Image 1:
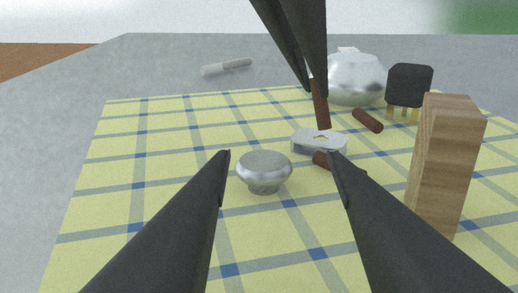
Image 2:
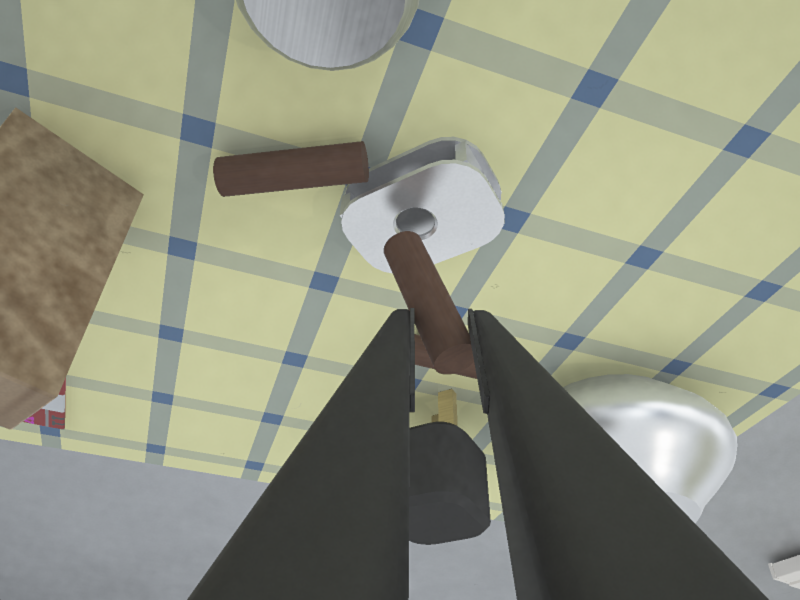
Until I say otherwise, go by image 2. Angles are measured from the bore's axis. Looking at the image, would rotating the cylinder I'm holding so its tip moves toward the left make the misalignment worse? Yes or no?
Yes
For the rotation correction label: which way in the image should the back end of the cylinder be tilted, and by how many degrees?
Left, 19°
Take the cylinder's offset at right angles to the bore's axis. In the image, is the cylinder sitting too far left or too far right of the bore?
Left
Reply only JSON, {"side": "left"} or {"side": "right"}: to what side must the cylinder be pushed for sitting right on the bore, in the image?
{"side": "right"}
